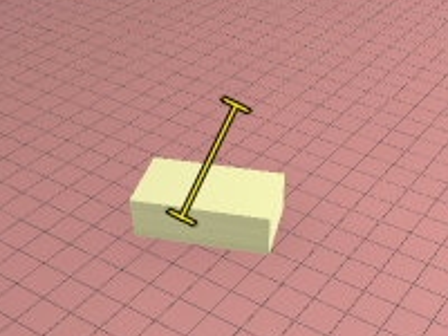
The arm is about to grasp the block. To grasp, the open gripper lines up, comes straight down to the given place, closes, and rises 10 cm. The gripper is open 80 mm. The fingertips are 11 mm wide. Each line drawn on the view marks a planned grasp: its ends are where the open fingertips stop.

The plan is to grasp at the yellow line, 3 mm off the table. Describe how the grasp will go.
A finger hits the block on the way in.
